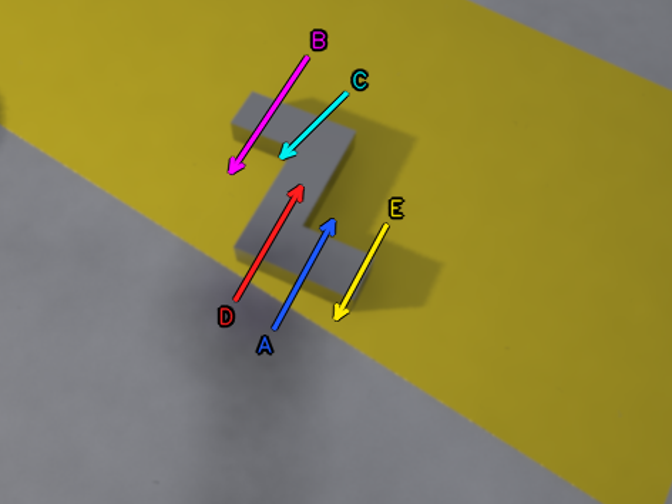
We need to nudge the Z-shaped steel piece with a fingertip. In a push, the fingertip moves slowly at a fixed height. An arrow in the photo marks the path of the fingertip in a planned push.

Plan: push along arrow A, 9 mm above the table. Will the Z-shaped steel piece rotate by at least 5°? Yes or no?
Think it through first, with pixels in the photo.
The push goes from (274, 328) to (332, 221).
In the photo, it goes mostly up.
The center of mass is at (298, 193).
The push's line passes right of the center of mass.
Pushing up, right of the center of mass, turns it counterclockwise.
Answer: Yes
